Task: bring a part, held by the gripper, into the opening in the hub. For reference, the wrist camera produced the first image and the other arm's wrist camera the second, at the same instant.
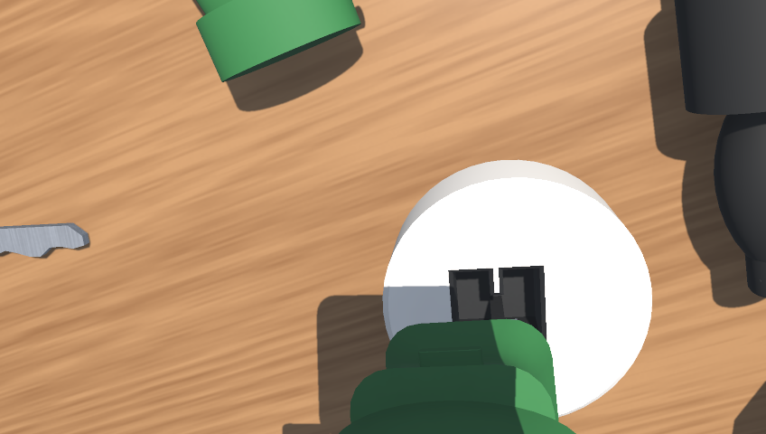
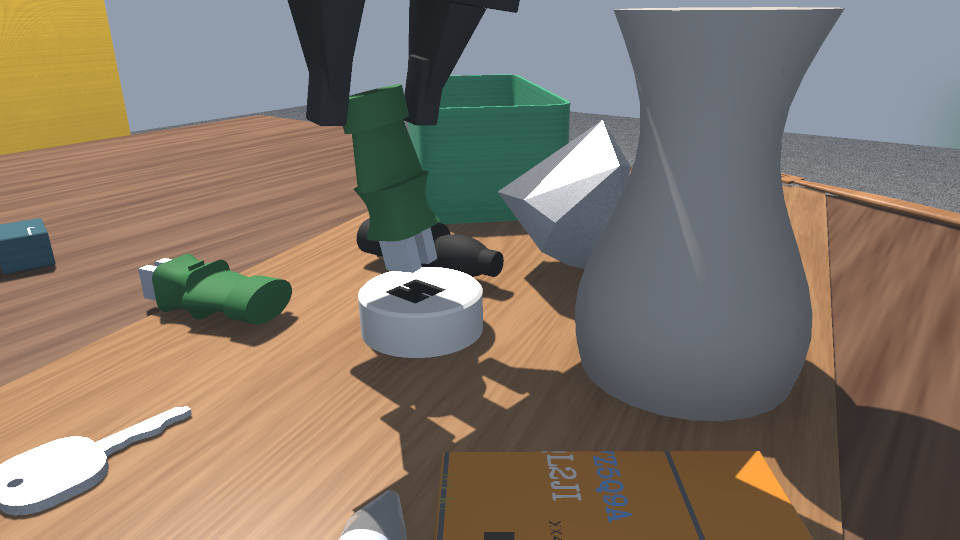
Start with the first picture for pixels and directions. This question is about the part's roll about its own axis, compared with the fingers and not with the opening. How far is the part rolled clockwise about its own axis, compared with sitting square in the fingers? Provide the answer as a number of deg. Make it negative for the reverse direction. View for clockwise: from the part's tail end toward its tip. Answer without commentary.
-7.1
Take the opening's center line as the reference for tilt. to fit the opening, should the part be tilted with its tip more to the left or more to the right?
left
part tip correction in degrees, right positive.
-5.8
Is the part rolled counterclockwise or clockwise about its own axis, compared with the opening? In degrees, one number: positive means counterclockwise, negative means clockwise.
2.9
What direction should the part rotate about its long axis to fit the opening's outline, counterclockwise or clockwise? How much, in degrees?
2.9° clockwise
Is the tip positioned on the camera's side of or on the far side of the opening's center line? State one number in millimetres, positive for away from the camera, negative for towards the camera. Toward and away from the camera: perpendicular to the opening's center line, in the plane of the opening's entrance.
3
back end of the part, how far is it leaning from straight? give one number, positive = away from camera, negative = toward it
-9.0°
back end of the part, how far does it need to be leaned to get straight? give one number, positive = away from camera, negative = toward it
+9.0°
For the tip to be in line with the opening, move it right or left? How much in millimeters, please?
4 mm right
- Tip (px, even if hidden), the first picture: (479, 360)
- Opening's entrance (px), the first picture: (498, 311)
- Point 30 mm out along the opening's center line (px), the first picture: (507, 395)
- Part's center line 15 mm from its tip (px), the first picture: (470, 393)
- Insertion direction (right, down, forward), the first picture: [0.12, -0.27, 0.96]
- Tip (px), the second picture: (412, 264)
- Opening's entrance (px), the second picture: (415, 290)
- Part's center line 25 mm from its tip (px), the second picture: (397, 204)
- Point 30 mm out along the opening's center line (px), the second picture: (412, 220)
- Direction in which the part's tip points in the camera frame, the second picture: [0.19, 0.92, 0.34]
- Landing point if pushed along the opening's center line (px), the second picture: (413, 295)
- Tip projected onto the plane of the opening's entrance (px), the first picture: (477, 326)
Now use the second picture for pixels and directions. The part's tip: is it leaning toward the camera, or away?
toward
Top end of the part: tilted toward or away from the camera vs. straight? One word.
away
